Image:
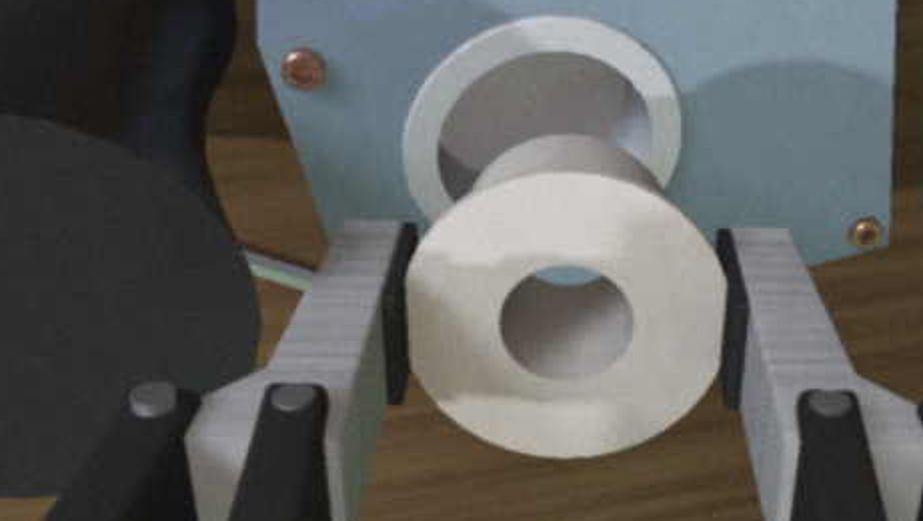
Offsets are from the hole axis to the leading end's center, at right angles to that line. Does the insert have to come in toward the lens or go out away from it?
in

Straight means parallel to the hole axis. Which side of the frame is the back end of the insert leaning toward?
Left

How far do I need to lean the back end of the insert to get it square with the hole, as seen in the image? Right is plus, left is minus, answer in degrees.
9°

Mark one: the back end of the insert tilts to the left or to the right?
left

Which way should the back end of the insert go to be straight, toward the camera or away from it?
Away from the camera, by 13°.

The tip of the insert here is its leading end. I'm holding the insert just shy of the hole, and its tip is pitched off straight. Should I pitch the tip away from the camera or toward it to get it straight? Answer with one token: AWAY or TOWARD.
TOWARD

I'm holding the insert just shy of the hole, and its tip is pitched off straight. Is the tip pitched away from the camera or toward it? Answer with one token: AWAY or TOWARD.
AWAY

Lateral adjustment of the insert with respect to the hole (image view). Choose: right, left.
Right

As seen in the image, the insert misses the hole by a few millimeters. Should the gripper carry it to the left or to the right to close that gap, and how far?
To the right, 1.3 mm
